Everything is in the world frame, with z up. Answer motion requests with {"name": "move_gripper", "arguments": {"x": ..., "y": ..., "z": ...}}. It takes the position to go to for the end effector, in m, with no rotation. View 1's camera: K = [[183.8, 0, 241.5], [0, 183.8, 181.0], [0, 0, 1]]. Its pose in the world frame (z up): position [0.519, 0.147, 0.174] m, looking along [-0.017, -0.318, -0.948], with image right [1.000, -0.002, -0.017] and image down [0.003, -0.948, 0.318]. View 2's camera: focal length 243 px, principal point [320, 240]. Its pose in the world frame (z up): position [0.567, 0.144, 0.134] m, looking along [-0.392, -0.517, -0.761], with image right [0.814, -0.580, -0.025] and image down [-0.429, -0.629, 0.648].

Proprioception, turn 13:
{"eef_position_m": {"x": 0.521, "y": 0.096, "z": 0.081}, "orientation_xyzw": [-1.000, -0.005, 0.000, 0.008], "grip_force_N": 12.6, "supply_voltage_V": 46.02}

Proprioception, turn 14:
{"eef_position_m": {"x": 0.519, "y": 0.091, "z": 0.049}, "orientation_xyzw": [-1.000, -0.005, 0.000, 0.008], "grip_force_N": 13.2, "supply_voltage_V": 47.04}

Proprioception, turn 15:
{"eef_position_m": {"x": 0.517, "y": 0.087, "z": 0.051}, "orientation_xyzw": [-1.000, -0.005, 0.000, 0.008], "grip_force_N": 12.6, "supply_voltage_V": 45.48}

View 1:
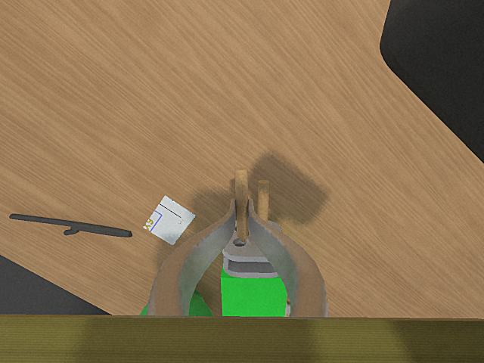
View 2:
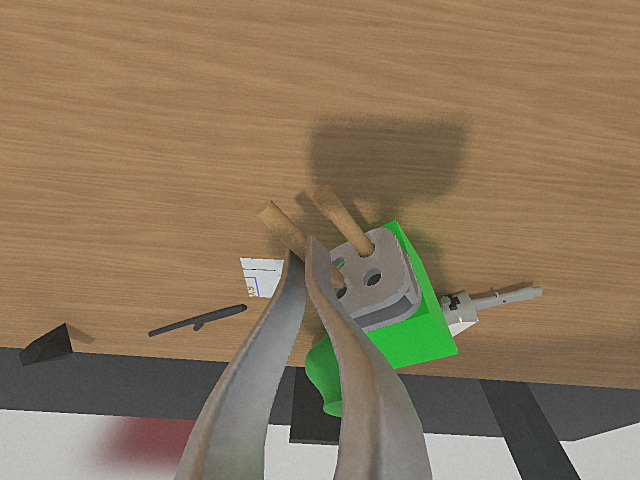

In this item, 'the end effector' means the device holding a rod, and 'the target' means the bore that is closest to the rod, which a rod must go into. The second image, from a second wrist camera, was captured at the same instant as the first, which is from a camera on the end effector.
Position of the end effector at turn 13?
{"x": 0.521, "y": 0.096, "z": 0.081}
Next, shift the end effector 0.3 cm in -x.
{"name": "move_gripper", "arguments": {"x": 0.514, "y": 0.087, "z": 0.051}}
